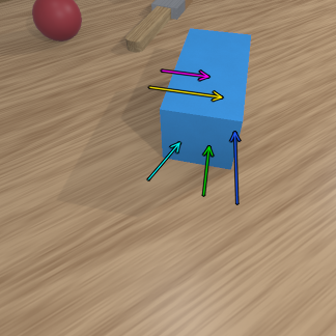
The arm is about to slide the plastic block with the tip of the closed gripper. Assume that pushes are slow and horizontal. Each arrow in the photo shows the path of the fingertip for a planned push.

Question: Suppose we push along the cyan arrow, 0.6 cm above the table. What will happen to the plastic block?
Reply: It slides along with almost no turn.
